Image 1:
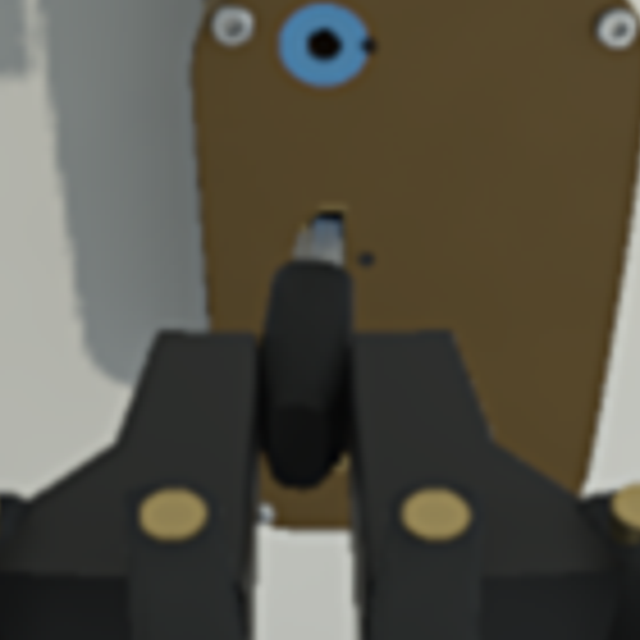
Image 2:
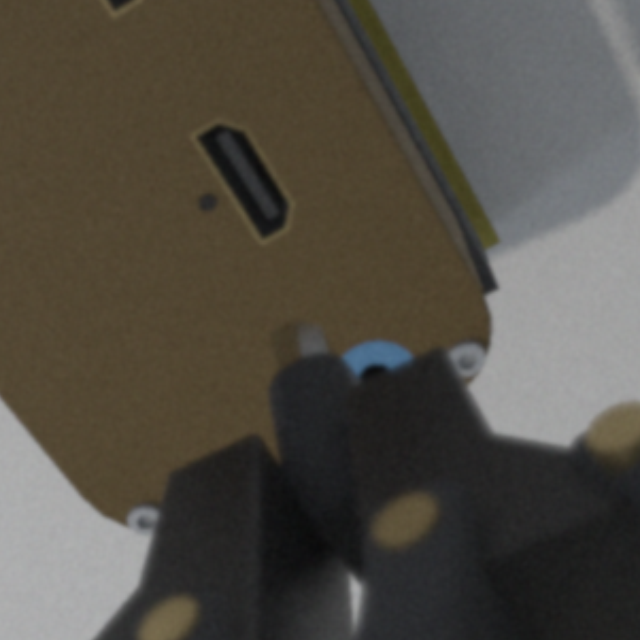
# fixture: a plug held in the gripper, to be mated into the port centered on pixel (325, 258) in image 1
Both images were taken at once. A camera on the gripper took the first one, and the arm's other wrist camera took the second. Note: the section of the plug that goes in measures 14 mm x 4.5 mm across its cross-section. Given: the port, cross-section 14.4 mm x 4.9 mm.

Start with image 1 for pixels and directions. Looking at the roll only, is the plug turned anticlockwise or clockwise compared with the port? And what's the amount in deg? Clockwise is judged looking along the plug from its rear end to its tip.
Clockwise, 1°

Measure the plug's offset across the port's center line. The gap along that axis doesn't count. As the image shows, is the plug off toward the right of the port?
No

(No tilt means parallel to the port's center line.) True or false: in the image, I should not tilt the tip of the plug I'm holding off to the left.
False

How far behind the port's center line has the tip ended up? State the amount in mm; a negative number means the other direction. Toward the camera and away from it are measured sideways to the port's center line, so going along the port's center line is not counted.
-13

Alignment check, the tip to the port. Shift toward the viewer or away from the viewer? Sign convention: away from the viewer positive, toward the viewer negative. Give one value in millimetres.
13
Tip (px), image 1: [319, 275]
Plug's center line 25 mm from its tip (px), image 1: [300, 430]
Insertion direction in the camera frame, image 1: [0.02, -0.47, 0.88]
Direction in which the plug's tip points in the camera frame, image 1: [0.07, -0.45, 0.89]
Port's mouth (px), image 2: [248, 178]
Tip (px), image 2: [323, 372]
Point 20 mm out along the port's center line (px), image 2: [254, 261]
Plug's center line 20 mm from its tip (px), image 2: [352, 490]
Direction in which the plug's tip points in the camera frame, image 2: [-0.08, -0.53, 0.84]
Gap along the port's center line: 23 mm
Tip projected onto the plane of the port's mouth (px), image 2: [308, 269]
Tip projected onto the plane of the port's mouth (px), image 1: [323, 170]
